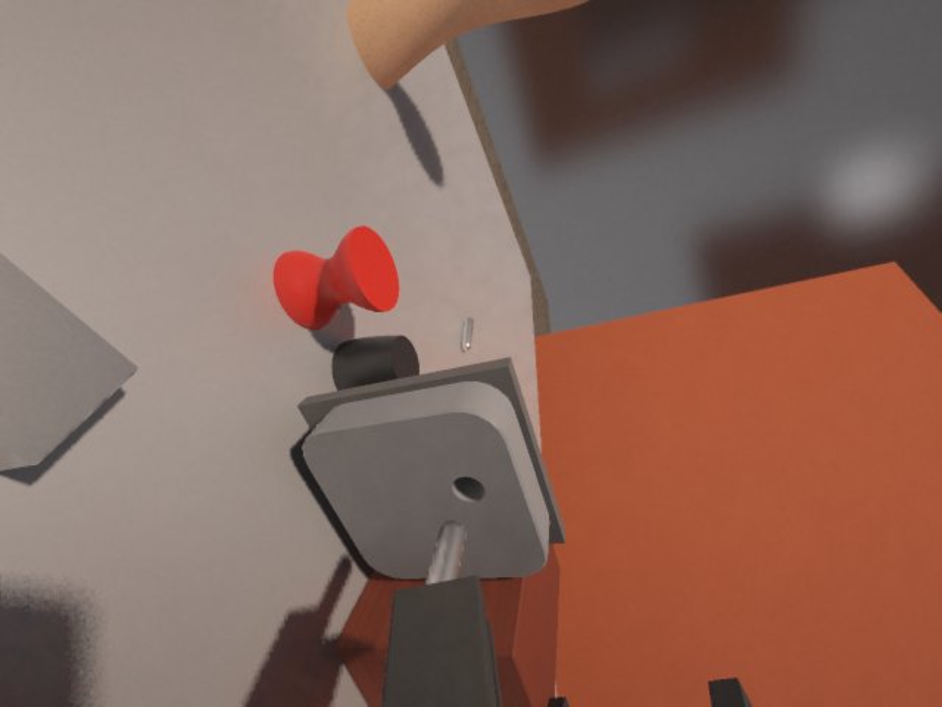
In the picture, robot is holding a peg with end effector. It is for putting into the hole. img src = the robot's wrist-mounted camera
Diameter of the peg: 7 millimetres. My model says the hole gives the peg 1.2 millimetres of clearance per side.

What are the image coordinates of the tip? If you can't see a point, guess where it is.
(454, 523)
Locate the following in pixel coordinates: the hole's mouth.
(468, 489)
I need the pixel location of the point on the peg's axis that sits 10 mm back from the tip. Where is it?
(446, 559)
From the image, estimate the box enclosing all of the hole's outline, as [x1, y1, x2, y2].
[452, 476, 485, 502]
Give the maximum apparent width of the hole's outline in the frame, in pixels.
34
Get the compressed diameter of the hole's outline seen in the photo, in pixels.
24
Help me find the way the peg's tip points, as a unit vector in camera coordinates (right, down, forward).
[0.16, -0.51, 0.85]
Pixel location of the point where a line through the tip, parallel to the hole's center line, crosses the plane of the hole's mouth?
(463, 495)
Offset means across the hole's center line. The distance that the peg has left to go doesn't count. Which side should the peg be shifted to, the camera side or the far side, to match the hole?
The camera side, 3 mm.
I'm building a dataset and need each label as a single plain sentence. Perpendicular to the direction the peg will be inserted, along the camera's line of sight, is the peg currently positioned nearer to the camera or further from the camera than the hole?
It is positioned further from the camera.
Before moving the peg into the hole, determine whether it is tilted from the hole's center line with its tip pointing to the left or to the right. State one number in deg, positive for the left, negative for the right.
3
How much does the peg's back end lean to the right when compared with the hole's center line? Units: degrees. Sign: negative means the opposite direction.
3
